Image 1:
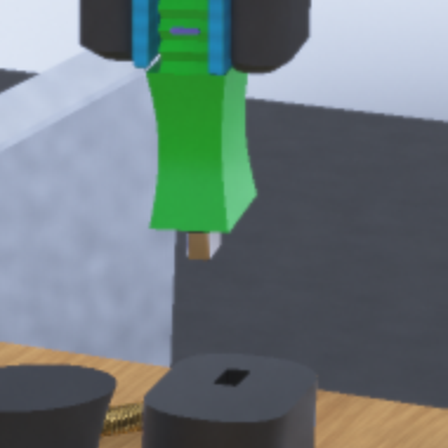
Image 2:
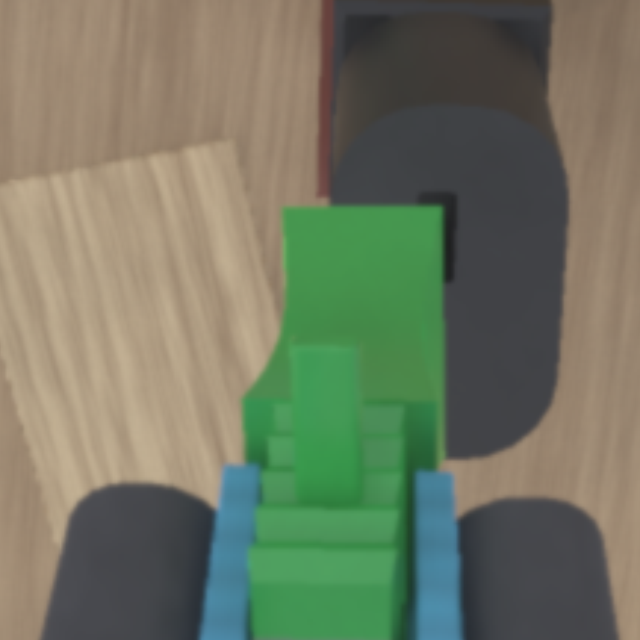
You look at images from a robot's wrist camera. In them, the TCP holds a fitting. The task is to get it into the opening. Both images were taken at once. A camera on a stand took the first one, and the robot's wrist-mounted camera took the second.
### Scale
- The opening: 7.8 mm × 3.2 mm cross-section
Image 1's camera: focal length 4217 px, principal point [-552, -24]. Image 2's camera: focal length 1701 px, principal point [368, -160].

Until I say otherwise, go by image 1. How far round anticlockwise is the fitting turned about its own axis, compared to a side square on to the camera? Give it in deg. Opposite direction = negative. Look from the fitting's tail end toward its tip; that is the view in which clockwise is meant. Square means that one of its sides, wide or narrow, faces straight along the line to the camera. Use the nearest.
-12
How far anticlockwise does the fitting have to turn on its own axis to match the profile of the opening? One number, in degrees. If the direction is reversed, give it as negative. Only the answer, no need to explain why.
-3
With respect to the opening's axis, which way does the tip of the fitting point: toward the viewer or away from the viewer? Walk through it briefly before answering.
Tip at [204, 252]
30 mm back along its center line: [199, 30]
If it were straight, that would be at [213, 29]
The difference has a component of 1.3 px toward the viewer
At about 1.58 px/mm, that's 1.3 / 1.58 = 0.8 mm
Its tail end leans asin(0.8 / 30) = 2° that way, so its tip points away from the viewer
Final answer: Away
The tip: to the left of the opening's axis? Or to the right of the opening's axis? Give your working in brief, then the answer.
Tip at [204, 252], opening at [232, 377]
Gap along the axis ≈ 15.4 mm
Pushed straight in, it lands at [199, 364]
Its miss has a component of 32.8 px to the left
Scale that way ≈ 7.72 px/mm
Offset = 32.8 / 7.72 = 4.2 mm
Final answer: Left
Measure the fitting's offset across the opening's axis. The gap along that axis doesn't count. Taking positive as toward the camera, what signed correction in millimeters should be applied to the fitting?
+5.0 mm
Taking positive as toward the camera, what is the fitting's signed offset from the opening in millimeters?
-5.0 mm
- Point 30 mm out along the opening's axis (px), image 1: [241, 154]
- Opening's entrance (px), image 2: [435, 237]
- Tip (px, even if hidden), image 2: [369, 288]
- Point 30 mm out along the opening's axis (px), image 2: [453, 467]
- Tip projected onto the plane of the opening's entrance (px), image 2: [369, 190]
